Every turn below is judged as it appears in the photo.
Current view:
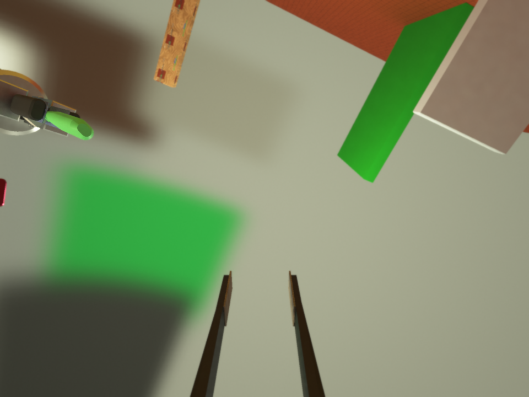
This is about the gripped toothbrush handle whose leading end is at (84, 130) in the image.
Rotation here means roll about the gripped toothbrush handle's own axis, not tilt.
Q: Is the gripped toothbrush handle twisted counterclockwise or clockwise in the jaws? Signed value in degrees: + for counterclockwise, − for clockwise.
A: -28
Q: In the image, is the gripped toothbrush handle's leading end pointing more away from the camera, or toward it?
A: Toward
